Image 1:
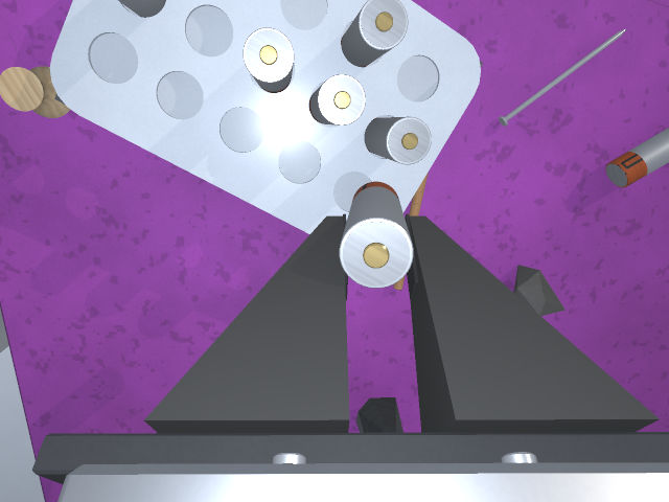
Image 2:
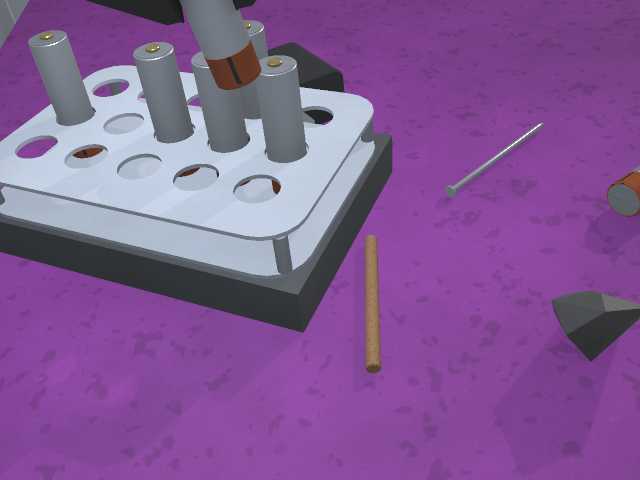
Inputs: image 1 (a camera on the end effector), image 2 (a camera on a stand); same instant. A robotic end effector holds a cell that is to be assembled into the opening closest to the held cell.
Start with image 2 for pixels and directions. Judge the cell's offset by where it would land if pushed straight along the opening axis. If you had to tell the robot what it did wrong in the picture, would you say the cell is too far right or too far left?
I'd say it's too far right.

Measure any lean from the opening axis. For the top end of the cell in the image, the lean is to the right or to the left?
left

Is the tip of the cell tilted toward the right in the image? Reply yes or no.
yes

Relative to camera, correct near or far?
Near

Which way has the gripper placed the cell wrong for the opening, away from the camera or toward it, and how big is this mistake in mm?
Away from the camera, 2.4 mm.

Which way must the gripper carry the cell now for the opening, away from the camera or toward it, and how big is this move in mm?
Toward the camera, 2.4 mm.
